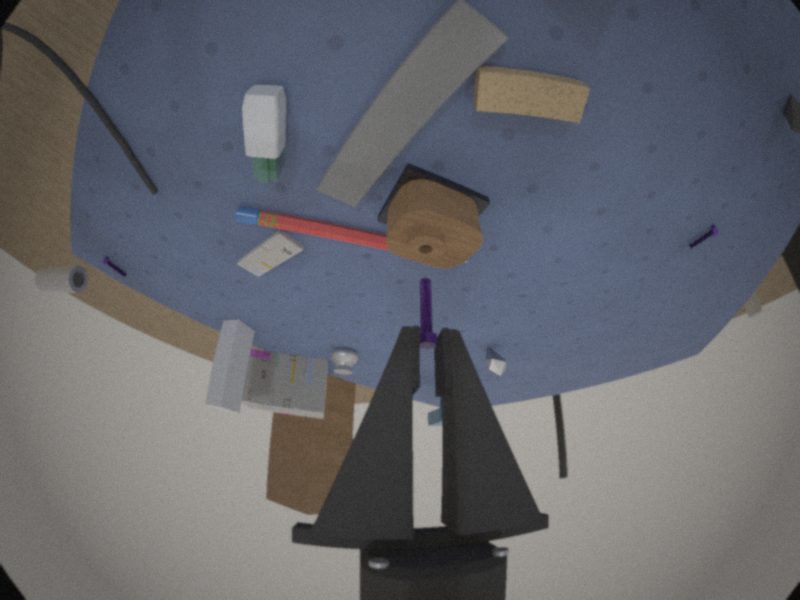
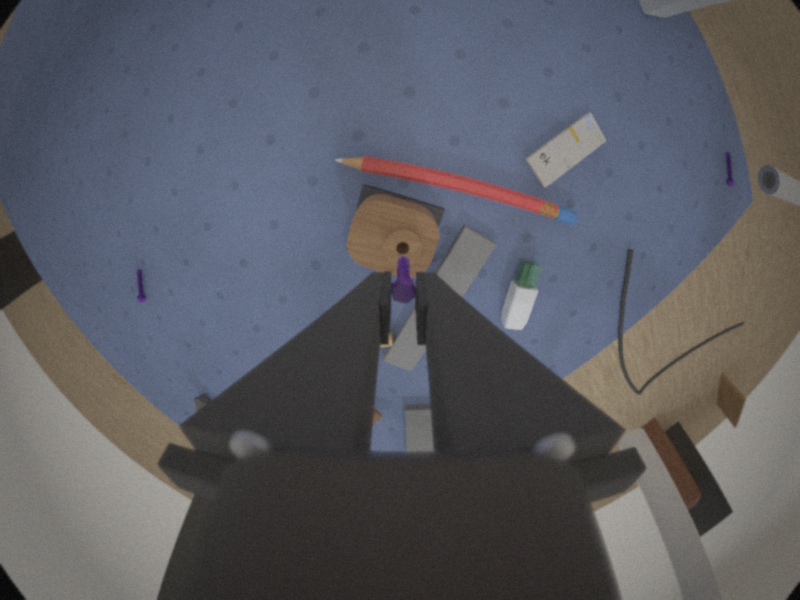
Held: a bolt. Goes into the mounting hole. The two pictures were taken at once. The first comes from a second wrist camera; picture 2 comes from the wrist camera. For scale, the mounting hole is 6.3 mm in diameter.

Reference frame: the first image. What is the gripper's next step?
It's lined up and straight, so slide it straight in.
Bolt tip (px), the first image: (425, 280)
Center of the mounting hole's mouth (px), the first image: (425, 249)
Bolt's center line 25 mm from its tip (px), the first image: (426, 336)
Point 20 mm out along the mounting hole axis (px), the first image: (426, 287)
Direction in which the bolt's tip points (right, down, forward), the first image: [0.01, -0.87, 0.50]
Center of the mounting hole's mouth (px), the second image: (402, 248)
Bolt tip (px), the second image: (403, 261)
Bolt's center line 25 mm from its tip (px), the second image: (403, 288)
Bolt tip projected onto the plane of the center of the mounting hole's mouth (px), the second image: (403, 248)
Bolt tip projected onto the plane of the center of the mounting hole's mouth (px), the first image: (424, 249)
